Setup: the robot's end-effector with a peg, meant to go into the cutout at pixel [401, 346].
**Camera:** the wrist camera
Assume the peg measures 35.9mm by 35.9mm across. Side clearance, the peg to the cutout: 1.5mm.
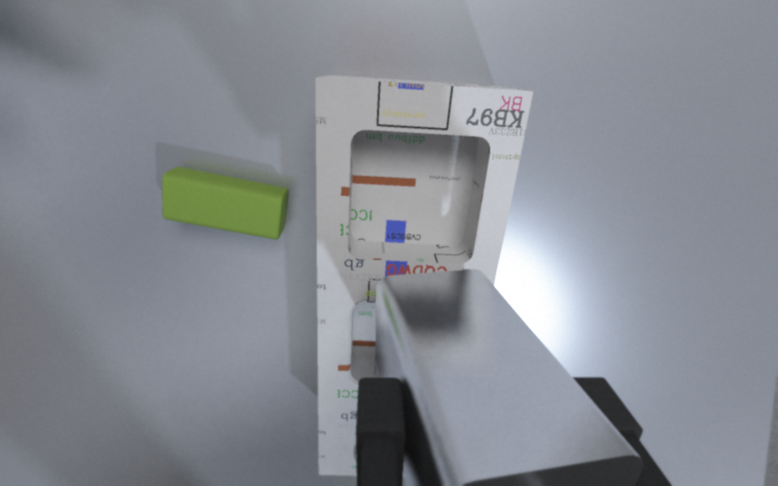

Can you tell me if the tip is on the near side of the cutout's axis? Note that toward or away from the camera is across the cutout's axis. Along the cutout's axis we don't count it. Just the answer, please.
yes
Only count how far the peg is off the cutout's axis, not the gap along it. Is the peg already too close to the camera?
Yes
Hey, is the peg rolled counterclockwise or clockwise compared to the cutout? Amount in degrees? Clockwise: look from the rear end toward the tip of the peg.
3 degrees counterclockwise
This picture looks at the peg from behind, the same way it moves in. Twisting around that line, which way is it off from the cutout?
Counterclockwise.
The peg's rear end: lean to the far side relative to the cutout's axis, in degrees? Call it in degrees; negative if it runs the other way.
3
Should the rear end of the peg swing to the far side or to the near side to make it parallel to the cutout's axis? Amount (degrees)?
3 degrees to the near side
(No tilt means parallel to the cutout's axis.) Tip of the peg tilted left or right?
Left
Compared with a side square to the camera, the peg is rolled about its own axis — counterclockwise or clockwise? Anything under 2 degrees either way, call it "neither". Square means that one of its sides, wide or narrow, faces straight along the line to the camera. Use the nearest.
clockwise
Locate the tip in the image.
[429, 320]
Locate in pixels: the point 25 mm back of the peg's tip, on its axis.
[455, 372]
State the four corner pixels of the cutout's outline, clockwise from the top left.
[352, 300], [458, 305], [445, 387], [349, 384]
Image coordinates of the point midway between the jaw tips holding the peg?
[477, 415]
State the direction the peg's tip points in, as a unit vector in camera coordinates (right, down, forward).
[-0.18, -0.43, 0.89]
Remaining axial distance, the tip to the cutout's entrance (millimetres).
14 mm
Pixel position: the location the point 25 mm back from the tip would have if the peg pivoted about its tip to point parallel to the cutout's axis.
[440, 372]
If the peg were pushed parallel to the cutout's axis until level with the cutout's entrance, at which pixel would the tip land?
[424, 297]
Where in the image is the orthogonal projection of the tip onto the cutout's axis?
[404, 372]
